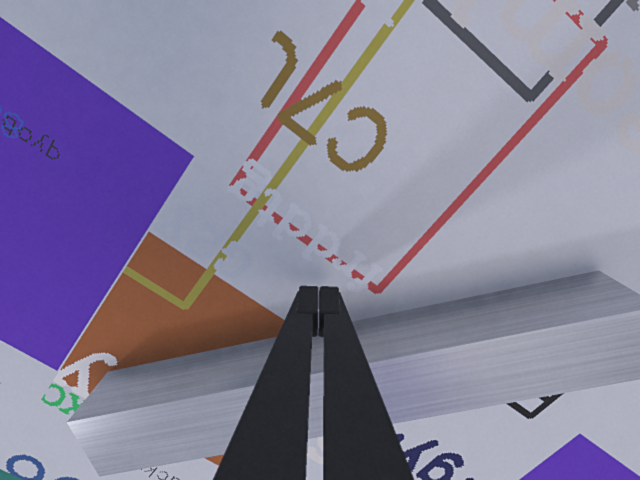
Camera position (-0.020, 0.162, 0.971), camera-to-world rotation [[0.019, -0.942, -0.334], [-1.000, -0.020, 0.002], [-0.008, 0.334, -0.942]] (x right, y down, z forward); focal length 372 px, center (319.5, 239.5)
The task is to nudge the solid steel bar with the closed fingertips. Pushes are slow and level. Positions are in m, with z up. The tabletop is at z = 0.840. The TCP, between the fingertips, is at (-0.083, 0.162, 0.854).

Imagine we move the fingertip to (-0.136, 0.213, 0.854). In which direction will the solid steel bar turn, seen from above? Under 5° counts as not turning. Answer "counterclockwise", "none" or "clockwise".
counterclockwise

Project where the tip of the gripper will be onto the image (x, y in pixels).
(188, 412)

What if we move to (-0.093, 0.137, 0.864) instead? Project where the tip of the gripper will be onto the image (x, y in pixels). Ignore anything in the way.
(390, 339)

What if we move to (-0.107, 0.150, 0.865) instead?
(352, 375)
